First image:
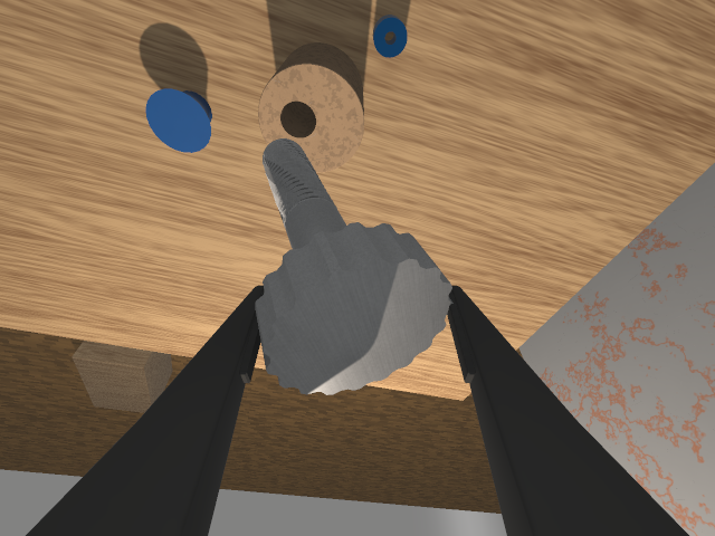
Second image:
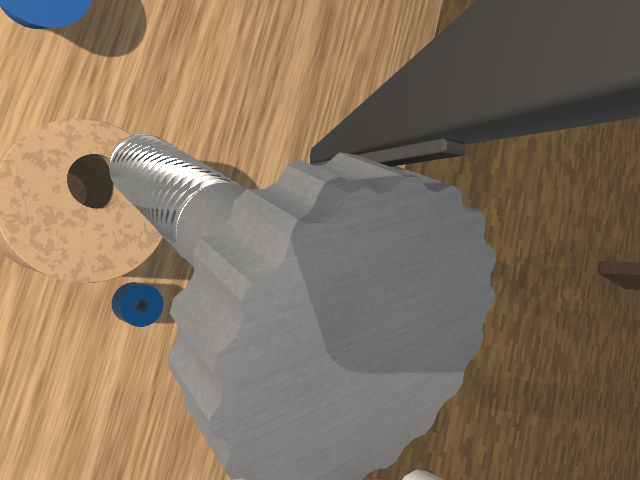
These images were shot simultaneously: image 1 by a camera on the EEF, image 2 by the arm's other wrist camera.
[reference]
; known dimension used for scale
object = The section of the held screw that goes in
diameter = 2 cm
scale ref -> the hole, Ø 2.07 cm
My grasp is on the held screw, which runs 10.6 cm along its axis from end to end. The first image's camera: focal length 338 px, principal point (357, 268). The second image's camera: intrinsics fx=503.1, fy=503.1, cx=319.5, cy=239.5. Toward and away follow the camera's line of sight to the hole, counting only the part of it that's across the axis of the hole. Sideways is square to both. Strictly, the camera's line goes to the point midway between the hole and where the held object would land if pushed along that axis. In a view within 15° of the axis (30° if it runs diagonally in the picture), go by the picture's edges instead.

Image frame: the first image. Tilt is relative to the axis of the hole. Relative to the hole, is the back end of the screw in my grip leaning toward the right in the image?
Yes
